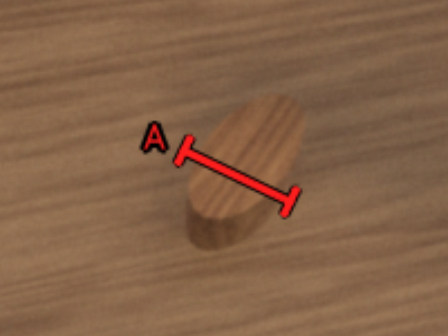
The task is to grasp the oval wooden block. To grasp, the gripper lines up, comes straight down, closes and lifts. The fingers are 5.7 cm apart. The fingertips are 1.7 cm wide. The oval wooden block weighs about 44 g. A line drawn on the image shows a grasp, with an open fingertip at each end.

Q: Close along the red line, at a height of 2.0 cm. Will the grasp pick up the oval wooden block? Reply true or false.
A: true
